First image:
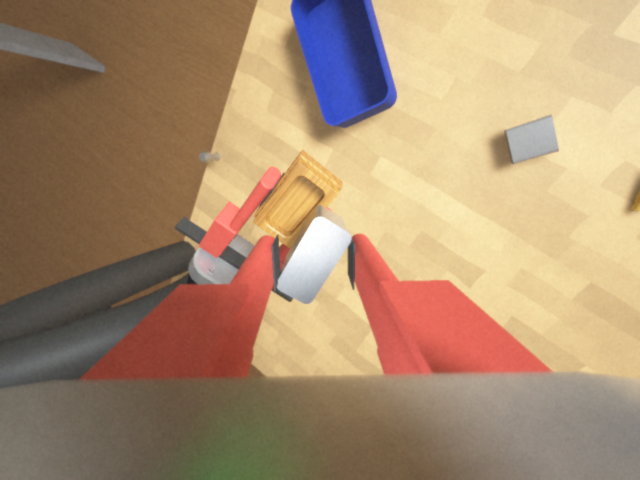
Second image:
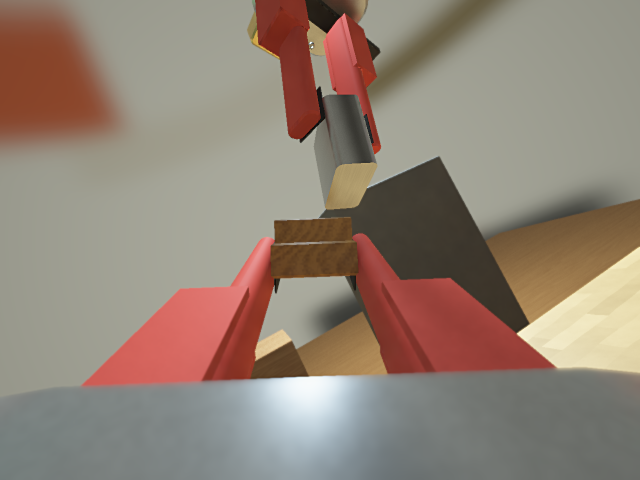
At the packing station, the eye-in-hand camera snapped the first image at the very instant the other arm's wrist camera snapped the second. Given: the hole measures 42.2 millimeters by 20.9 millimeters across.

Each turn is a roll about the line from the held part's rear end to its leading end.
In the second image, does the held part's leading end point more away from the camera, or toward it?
Toward

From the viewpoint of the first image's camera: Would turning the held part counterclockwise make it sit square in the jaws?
Yes

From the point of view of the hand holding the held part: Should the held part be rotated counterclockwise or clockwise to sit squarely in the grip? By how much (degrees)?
Counterclockwise, 32 deg

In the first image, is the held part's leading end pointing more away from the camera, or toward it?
Away

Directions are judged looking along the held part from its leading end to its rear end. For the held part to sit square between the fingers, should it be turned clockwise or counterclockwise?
Clockwise

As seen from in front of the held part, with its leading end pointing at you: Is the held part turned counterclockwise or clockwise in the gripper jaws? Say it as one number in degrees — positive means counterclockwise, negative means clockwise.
32
